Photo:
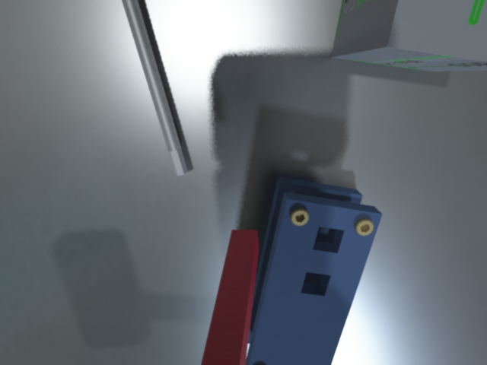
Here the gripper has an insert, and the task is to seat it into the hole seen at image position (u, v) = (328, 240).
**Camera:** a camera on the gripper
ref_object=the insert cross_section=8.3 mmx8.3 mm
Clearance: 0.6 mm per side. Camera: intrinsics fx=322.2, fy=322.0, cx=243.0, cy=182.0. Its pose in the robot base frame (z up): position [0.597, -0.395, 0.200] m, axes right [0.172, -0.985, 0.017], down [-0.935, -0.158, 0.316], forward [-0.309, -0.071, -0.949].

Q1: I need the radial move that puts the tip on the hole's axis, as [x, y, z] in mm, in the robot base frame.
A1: [0.1, -30.6, 0.0]
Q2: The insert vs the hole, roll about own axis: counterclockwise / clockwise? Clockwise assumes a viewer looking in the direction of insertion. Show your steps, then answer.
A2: Across its tip, its midline runs from (235,238) to (256,238)
Matched to the hole, that would run from (235,236) to (256,240)
So it's rolled about 14° counterclockwise
Answer: counterclockwise
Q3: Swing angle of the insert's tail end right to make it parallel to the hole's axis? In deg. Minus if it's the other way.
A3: 12
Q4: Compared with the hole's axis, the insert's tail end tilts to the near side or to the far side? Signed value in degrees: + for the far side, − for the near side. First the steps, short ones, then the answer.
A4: Tip at (245,238)
30 mm back along its center line: (232,318)
If it were straight, that would be at (248,297)
The difference has a component of 19.2 px to the far side
At about 3.36 px/mm, that's 19.2 / 3.36 = 5.7 mm
Its tail end leans asin(5.7 / 30) = 11° that way, so its tip points to the near side
Answer: 11
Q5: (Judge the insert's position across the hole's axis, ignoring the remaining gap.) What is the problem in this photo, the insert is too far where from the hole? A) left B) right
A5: A
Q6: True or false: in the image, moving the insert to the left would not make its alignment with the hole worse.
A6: False
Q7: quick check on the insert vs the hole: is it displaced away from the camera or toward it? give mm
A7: toward the camera, 14.2 mm
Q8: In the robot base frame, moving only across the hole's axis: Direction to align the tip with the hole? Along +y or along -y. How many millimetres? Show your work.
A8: Move right ≈ 27.1 mm, along [0.47, -0.88, 0.00]
Move to the far side ≈ 14.2 mm, along [-0.88, -0.47, 0.00]
y: 27.1 × -0.88 + 14.2 × -0.47 = -30.5 mm
Answer: -y, 30.5 mm
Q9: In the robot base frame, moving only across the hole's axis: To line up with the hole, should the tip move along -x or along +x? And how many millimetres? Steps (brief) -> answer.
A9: Move right ≈ 27.1 mm, along [0.47, -0.88, 0.00]
Move to the far side ≈ 14.2 mm, along [-0.88, -0.47, 0.00]
x: 27.1 × 0.47 + 14.2 × -0.88 = 0.2 mm
Answer: +x, 0.2 mm
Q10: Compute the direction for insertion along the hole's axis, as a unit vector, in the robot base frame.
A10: [0.00, 0.00, -1.00]
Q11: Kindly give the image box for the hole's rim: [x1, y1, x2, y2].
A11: [312, 226, 344, 253]
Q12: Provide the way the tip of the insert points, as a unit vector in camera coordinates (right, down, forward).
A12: [0.12, -0.54, 0.84]
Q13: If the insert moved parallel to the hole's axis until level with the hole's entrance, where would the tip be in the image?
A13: (245,227)
